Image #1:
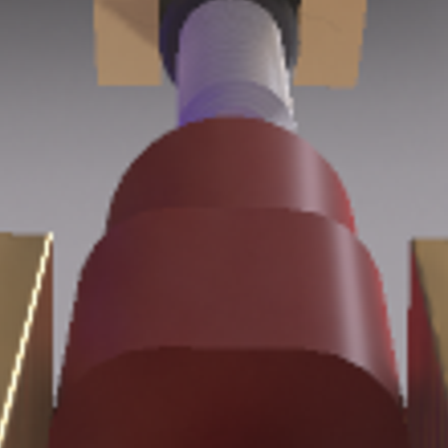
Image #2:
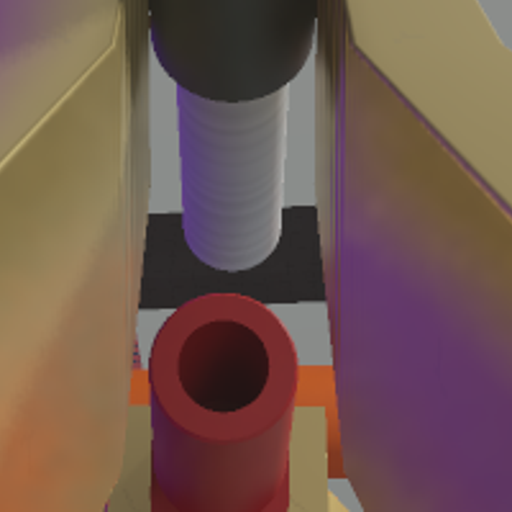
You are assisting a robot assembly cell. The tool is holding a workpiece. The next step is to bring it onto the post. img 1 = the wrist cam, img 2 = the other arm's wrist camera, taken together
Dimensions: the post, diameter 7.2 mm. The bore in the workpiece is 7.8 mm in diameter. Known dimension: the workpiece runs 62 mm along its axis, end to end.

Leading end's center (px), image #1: (230, 236)
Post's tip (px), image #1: (236, 142)
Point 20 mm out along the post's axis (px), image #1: (242, 231)
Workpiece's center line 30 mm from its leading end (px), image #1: (228, 434)
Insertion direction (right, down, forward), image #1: [0.00, -0.20, 0.98]
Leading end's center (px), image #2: (223, 365)
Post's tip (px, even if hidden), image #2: (232, 231)
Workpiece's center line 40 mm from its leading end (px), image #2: (218, 503)
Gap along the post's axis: 25.0 mm
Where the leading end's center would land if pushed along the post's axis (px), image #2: (222, 245)
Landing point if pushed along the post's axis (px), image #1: (224, 124)
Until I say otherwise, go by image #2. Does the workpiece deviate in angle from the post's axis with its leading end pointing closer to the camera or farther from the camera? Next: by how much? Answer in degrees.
0°
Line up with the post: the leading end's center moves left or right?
Right
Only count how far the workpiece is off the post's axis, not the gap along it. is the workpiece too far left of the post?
yes
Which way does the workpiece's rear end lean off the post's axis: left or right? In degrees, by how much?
Left, 1°
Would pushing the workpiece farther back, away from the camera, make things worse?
No
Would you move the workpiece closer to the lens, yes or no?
No
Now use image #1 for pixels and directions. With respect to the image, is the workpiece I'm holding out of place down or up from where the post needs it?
up
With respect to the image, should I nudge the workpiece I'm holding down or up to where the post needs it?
down
